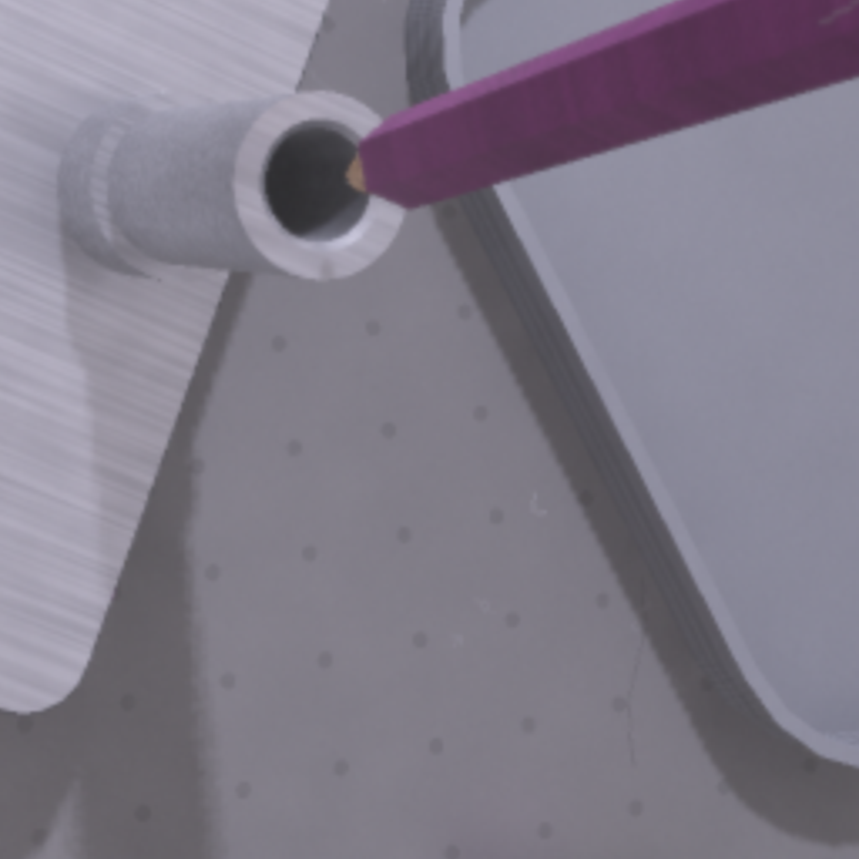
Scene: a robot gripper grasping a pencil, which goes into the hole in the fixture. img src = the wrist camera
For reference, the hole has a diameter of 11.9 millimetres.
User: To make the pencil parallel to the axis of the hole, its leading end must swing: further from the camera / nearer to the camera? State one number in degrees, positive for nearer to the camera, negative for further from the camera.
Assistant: 0
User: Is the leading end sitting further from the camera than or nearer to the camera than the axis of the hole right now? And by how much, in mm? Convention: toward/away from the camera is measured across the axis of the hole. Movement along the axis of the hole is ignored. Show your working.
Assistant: Leading end at (348, 180), hole at (321, 184)
Gap along the axis ≈ 7.4 mm
Pushed straight in, it lands at (318, 180)
Its miss has a component of 3.1 px nearer to the camera
Scale that way ≈ 8.96 px/mm
Offset = 3.1 / 8.96 = 0.3 mm
=> Nearer, 0.3 mm
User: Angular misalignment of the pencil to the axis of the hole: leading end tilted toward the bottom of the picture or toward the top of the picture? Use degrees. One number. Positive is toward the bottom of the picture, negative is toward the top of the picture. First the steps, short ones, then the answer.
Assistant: Leading end at (348, 180)
50 mm back along its center line: (613, 87)
If it were straight, that would be at (620, 176)
The difference has a component of 89.2 px toward the top of the picture
At about 13.09 px/mm, that's 89.2 / 13.09 = 6.8 mm
Its tail end leans asin(6.8 / 50) = 8° that way, so its leading end points toward the bottom of the picture
=> 8
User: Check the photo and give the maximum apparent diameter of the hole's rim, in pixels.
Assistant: 116 px
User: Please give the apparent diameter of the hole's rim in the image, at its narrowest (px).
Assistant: 105 px
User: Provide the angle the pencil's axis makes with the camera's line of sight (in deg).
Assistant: 26 degrees
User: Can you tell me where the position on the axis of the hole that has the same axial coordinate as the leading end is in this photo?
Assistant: (351, 184)
